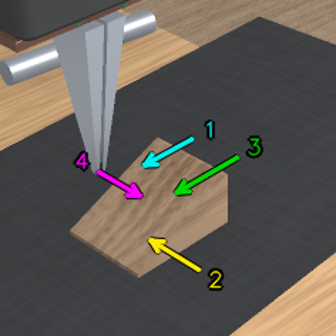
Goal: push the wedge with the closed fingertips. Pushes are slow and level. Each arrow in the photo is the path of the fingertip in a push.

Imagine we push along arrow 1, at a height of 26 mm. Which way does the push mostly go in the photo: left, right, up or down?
left

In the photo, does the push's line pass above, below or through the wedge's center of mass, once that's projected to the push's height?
Above it

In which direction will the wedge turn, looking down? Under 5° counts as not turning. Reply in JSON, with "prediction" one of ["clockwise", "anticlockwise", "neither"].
{"prediction": "anticlockwise"}
